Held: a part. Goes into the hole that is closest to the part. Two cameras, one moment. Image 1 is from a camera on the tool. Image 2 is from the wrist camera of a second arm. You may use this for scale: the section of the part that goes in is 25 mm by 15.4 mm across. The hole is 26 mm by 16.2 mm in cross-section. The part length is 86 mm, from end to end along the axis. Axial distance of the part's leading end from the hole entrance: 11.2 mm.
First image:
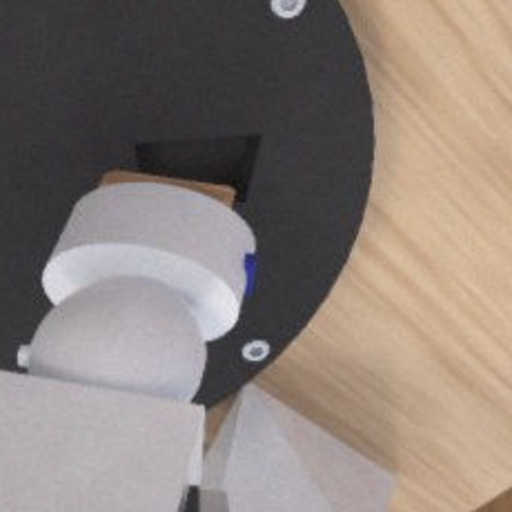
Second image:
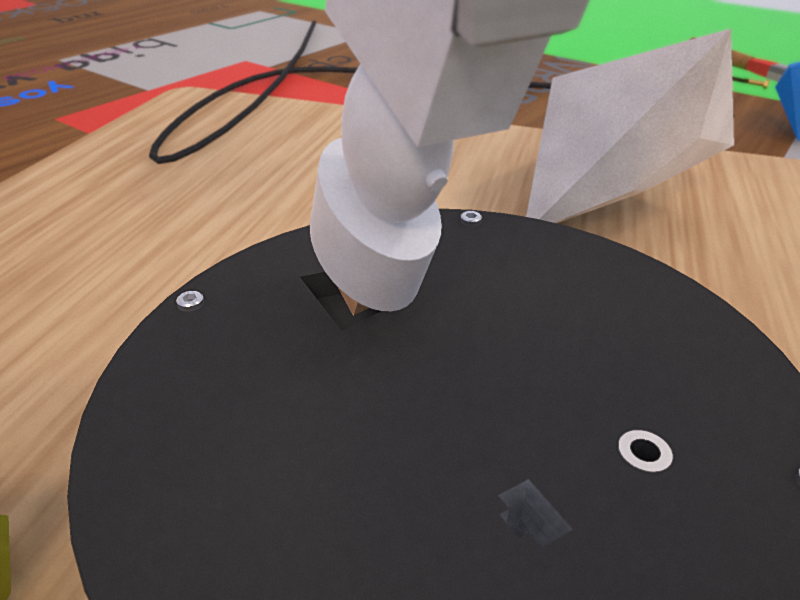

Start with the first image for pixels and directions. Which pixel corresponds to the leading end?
(171, 207)
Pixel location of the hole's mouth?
(197, 173)
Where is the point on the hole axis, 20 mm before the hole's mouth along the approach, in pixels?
(216, 231)
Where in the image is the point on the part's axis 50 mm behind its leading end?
(104, 390)
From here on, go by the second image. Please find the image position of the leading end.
(358, 271)
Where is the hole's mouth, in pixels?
(348, 293)
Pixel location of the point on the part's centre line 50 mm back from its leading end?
(404, 104)
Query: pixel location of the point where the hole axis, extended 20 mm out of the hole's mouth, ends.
(344, 226)
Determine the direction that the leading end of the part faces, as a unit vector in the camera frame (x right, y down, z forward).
[-0.22, 0.56, 0.80]
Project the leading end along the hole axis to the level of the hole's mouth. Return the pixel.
(360, 307)
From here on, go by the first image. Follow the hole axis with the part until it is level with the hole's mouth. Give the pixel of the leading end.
(162, 175)
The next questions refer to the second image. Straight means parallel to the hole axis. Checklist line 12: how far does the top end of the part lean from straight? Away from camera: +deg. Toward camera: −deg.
-19°
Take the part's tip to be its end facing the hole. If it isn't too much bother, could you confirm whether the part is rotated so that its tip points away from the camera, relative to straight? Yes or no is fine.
Yes
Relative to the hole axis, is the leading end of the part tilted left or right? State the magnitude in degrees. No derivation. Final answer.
Left, 10°
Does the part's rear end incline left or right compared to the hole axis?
Right
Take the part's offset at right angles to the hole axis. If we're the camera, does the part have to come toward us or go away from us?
away from us
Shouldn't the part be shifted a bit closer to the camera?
No
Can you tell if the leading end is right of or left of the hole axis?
Right
